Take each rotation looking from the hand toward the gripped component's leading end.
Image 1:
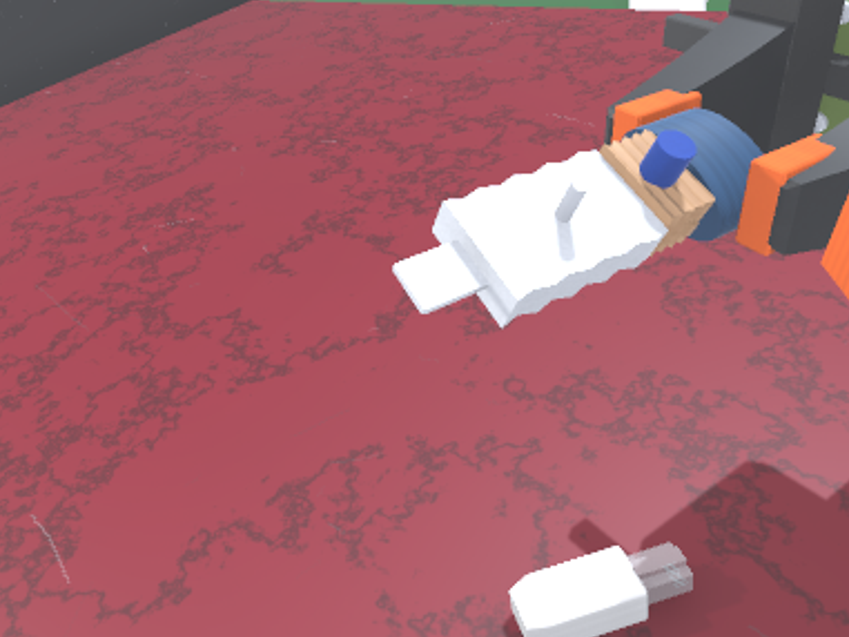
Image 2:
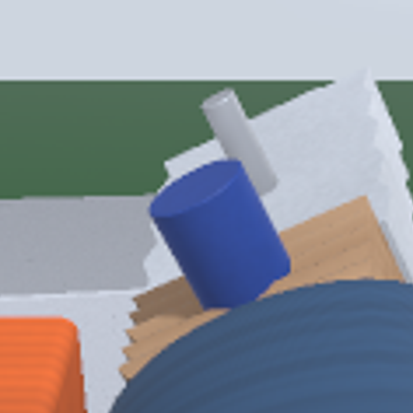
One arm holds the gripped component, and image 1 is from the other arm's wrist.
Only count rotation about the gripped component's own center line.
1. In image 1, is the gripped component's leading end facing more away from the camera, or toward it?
Toward
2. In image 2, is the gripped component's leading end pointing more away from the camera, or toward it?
Away
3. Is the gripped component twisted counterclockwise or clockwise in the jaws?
Counterclockwise
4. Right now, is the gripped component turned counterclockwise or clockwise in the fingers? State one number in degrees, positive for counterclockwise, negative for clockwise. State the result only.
25
